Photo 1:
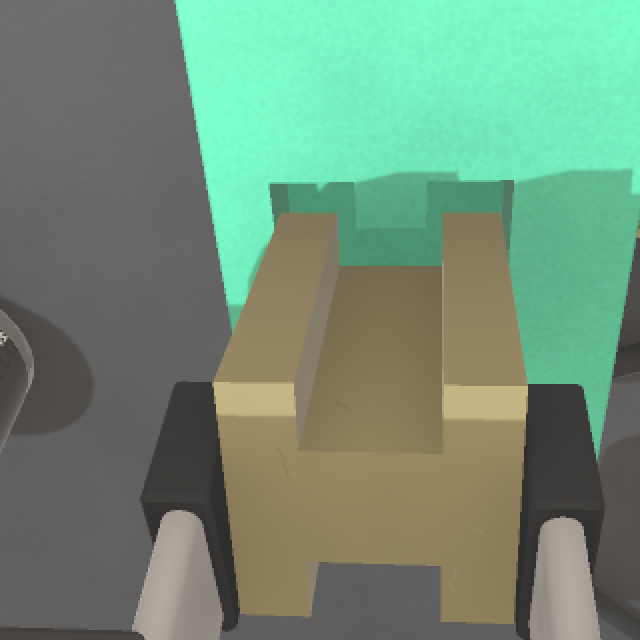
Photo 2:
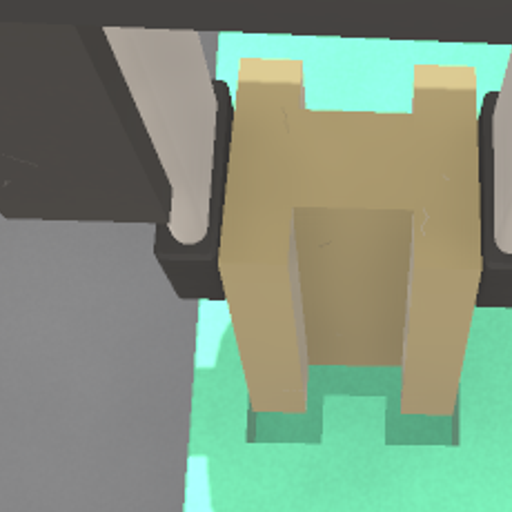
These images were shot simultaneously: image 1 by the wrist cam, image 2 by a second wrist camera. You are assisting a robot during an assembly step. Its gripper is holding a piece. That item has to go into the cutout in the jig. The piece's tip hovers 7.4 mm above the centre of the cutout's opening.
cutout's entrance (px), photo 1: (392, 278)
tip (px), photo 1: (391, 311)
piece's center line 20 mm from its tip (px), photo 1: (382, 394)
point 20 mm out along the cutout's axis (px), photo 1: (388, 384)
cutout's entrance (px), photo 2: (356, 340)
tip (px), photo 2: (356, 324)
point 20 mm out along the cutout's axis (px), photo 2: (356, 305)
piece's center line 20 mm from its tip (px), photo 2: (355, 251)
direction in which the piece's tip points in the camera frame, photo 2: [-0.07, 0.49, 0.87]
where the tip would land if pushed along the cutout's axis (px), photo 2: (356, 336)
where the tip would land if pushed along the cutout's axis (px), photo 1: (392, 275)
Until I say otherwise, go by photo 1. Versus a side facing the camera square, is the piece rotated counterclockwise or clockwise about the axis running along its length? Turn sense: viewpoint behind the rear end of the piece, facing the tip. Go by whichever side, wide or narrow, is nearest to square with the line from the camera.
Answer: counterclockwise
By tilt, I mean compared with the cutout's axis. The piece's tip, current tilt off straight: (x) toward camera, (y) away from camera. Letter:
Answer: y
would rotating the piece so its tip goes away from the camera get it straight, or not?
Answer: no
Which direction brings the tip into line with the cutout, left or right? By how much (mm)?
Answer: 0.0 mm
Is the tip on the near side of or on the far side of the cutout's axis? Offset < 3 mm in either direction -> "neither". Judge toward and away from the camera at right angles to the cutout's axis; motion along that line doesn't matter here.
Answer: neither
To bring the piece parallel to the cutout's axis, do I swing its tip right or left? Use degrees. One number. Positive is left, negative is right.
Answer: 1.3
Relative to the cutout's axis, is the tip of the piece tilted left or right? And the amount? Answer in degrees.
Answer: 1.3° right
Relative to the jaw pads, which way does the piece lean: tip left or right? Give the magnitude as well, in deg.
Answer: 0.6° right
